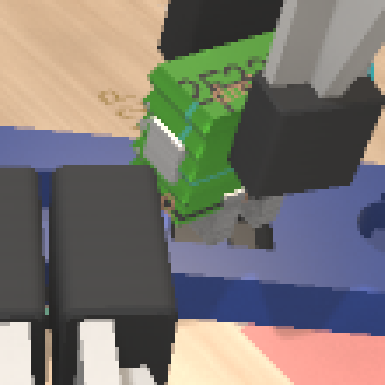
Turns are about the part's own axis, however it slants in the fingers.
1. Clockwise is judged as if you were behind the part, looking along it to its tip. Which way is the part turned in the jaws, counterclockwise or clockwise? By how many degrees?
13 degrees counterclockwise
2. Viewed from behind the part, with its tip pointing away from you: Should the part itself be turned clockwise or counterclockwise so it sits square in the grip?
clockwise
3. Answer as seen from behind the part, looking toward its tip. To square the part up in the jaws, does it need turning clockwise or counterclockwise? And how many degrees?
13 degrees clockwise
